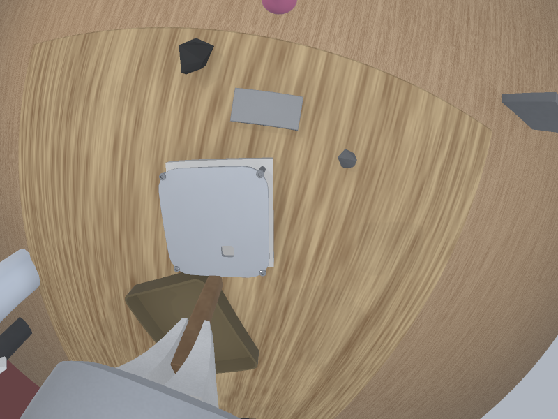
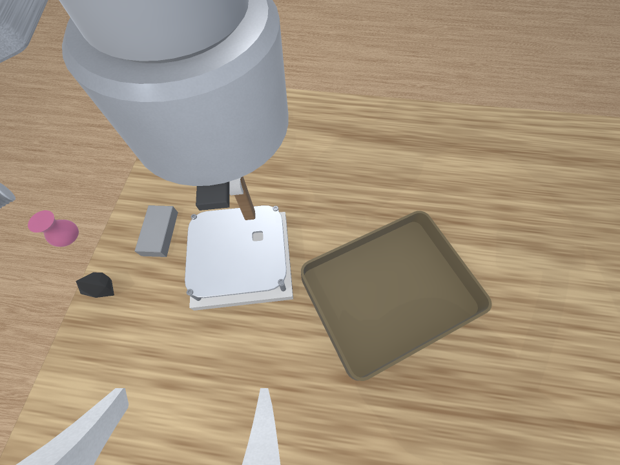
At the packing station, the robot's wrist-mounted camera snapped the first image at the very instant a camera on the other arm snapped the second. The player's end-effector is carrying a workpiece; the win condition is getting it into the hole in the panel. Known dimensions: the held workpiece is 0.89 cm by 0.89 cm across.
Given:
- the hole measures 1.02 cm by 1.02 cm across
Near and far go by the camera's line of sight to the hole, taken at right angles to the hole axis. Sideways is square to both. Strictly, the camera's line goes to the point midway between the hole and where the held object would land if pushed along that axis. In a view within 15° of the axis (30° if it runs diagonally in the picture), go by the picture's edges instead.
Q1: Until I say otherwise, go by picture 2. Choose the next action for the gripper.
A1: It's lined up and straight, so slide it straight in.
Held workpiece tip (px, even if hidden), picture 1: x=215, y=281
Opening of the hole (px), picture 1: x=227, y=251
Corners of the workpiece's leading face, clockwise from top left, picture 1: x=208, y=275, x=221, y=276, x=222, y=286, x=210, y=285
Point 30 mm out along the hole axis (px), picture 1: x=219, y=271
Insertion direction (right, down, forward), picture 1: [0.01, -0.30, 0.95]
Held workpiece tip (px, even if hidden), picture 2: x=249, y=215
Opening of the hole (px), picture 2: x=257, y=236
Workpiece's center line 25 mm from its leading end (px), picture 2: x=243, y=199
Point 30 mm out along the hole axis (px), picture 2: x=252, y=221
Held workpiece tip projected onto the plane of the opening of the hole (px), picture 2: x=258, y=235
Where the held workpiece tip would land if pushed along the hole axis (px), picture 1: x=227, y=251

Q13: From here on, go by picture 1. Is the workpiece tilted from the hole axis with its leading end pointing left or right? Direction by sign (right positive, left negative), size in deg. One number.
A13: 0
